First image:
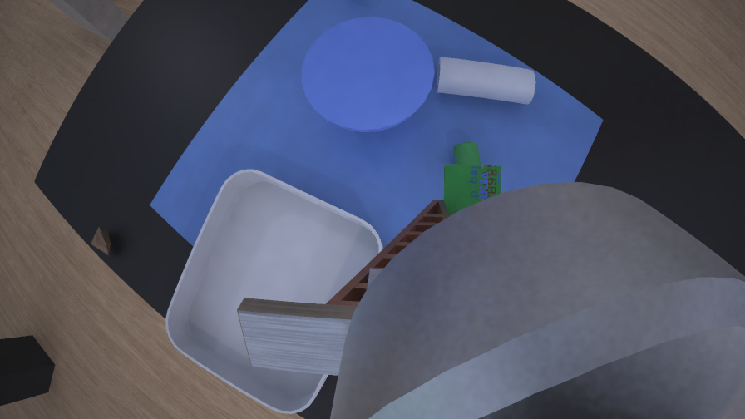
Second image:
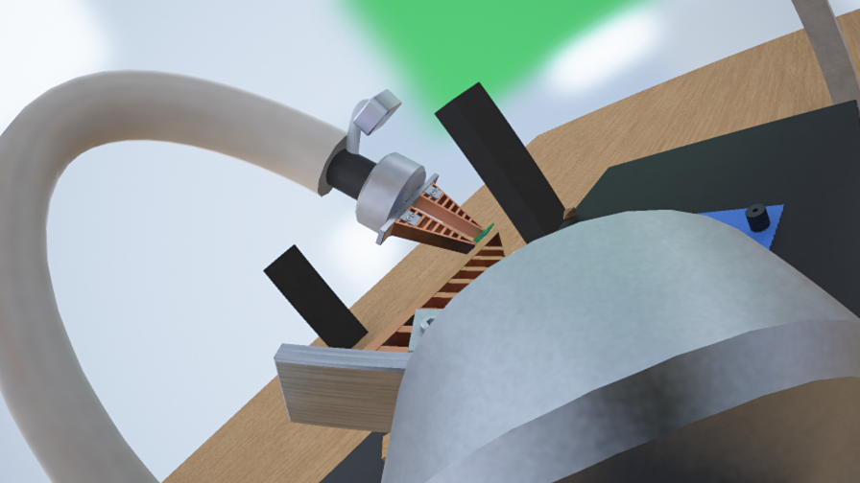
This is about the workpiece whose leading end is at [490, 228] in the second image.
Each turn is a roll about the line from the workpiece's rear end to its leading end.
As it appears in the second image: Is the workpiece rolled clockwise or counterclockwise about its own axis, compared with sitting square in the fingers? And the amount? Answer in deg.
clockwise, 4°

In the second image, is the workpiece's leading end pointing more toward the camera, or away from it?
toward

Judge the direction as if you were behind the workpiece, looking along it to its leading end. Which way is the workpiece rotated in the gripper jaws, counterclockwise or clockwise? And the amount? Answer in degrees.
counterclockwise, 4°
